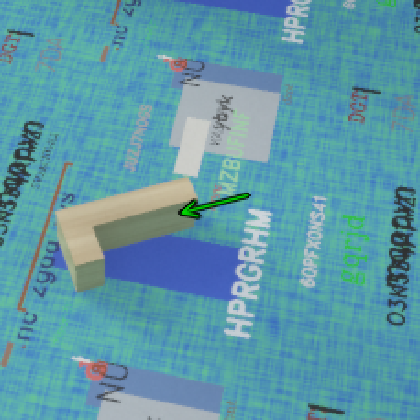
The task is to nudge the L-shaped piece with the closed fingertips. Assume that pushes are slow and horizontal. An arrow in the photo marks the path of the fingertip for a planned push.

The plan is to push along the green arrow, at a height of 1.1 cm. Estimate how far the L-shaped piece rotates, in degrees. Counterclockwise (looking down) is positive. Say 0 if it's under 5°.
0

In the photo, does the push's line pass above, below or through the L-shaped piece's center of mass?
Through it
